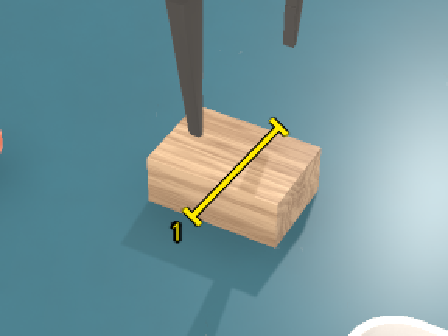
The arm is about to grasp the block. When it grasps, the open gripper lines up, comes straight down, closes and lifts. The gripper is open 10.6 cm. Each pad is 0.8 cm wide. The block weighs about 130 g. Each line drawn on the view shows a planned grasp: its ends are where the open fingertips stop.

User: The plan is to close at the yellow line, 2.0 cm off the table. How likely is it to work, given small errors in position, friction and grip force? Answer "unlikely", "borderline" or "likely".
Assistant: likely
